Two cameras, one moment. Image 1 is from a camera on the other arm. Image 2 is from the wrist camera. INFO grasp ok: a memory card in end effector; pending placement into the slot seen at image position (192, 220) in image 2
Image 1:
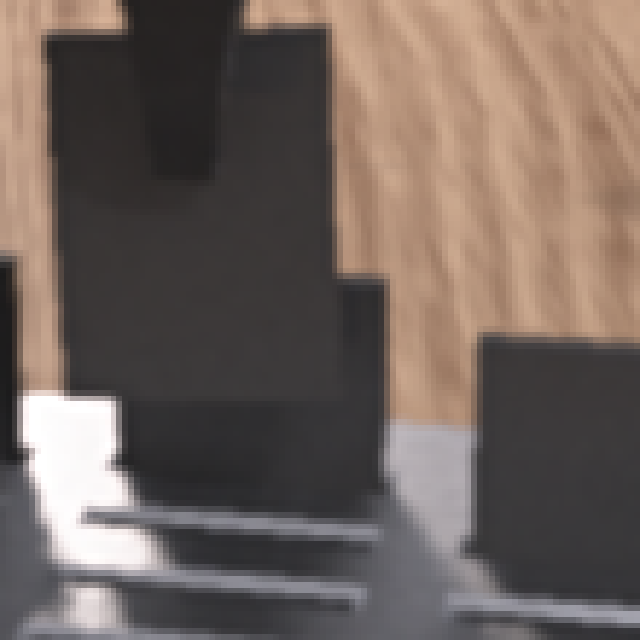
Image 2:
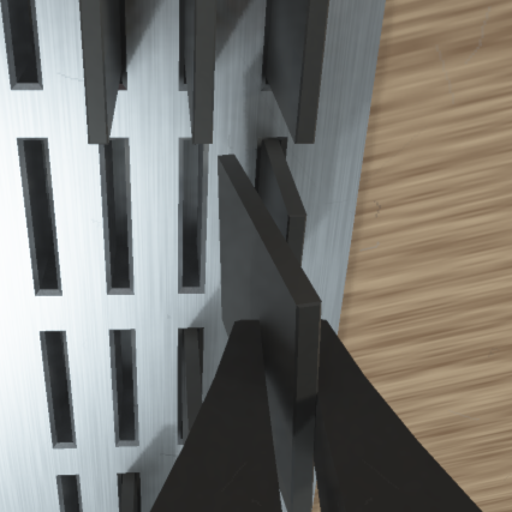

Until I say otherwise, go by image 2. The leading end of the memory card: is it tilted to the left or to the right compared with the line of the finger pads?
Left
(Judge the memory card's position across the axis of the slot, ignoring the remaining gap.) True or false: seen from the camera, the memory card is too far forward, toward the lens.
True
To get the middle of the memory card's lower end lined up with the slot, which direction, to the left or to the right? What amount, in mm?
Left, 4.4 mm
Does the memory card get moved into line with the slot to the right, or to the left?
left
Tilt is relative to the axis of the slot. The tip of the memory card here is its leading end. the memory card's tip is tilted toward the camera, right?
no
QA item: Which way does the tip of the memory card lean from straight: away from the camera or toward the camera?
The tip leans 3° away from the camera.
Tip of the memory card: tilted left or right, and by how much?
Left by 7°
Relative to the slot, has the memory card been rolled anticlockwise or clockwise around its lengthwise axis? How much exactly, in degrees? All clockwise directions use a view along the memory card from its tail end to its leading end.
Anticlockwise, 3°
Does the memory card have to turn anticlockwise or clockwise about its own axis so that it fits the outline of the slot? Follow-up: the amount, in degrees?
Clockwise, 3°
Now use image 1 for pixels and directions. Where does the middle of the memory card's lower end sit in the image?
(203, 399)
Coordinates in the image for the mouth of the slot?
(228, 527)
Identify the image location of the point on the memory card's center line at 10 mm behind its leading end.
(197, 286)
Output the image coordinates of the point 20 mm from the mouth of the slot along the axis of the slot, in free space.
(226, 310)
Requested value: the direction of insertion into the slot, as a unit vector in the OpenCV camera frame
[0.03, 0.93, 0.38]
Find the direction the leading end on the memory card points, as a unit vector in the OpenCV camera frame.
[0.06, 0.97, 0.25]
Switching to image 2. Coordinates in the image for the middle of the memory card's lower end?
(227, 240)
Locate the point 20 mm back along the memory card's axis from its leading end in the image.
(268, 335)
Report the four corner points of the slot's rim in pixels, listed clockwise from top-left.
(183, 141), (203, 141), (200, 289), (182, 290)
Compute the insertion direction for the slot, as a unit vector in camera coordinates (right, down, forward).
[-0.06, -0.46, 0.89]
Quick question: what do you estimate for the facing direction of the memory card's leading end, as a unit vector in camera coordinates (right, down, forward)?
[-0.18, -0.40, 0.90]
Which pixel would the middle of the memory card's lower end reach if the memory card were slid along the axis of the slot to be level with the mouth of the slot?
(221, 202)
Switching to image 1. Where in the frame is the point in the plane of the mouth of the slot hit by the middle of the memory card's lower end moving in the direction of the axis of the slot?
(204, 503)
